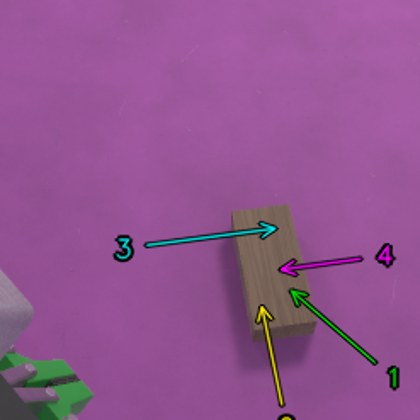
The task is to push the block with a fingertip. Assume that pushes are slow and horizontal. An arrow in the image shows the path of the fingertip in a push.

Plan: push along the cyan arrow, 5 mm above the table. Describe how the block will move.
It slides, and turns clockwise by about 40° (seen from above).
